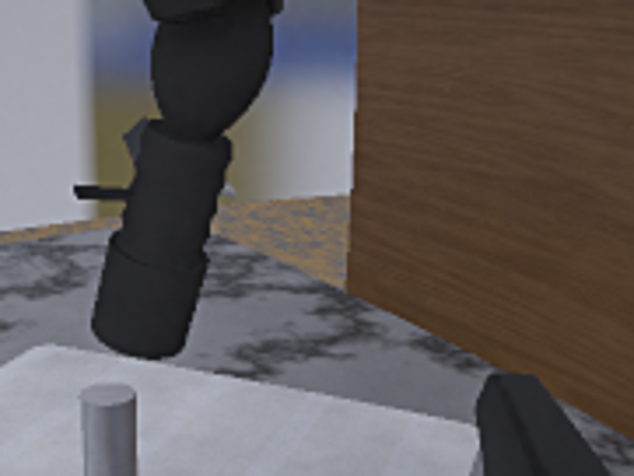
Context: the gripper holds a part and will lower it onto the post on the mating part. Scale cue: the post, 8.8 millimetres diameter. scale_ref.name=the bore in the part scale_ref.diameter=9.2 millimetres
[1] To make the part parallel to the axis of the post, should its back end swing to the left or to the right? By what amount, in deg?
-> 14° left

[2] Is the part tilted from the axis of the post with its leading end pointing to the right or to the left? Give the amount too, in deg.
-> 14° left

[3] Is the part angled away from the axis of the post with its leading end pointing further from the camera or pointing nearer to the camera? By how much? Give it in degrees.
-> 10° further

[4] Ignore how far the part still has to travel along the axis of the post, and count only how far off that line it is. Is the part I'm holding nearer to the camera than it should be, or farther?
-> It's farther than it should be.

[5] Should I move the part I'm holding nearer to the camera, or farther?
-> I should move it nearer.
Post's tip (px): (107, 393)
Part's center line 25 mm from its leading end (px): (175, 189)
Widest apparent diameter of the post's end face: 56 px
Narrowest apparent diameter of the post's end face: 23 px
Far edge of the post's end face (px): (107, 382)
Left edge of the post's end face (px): (79, 394)
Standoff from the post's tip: 8 mm
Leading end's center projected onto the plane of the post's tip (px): (138, 379)
